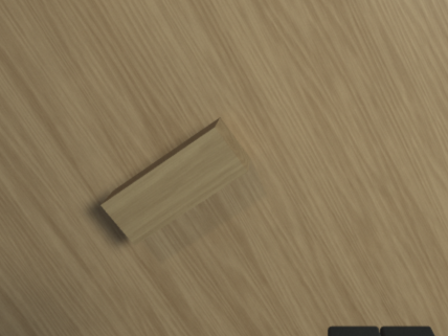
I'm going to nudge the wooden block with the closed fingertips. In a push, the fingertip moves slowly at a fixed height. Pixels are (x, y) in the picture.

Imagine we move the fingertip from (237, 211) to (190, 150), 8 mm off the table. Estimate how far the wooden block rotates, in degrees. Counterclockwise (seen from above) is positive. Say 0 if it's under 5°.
48
